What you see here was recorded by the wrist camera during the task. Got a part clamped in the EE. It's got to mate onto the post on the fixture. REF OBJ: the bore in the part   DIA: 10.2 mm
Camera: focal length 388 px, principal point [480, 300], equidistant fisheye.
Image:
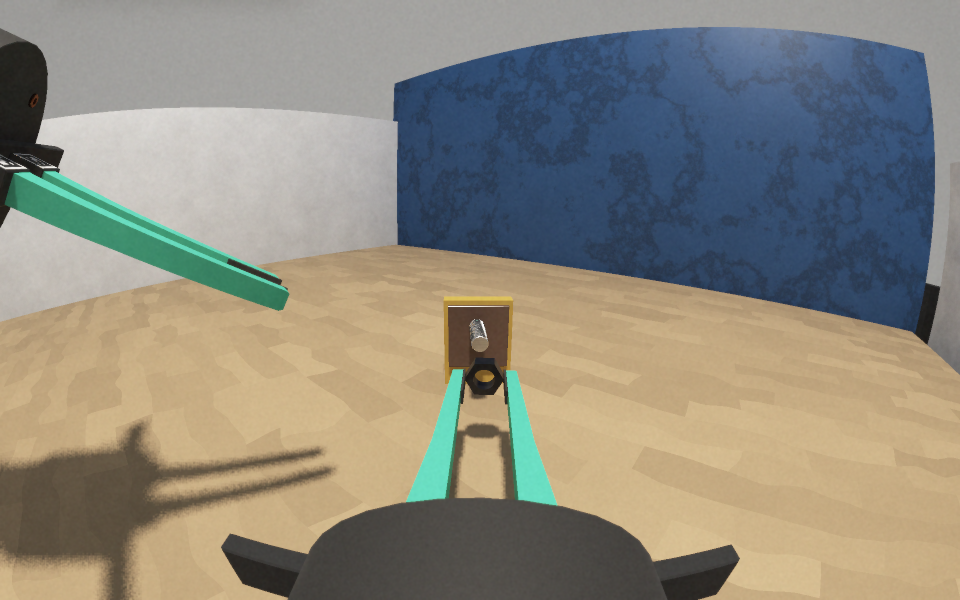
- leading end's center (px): [484, 372]
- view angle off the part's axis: 23°
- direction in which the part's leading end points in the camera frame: [0.04, -0.21, 0.98]
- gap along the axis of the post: 31.3 mm
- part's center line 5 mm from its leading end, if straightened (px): [485, 377]
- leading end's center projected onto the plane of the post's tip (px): [480, 348]
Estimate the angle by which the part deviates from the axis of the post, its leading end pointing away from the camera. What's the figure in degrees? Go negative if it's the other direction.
4
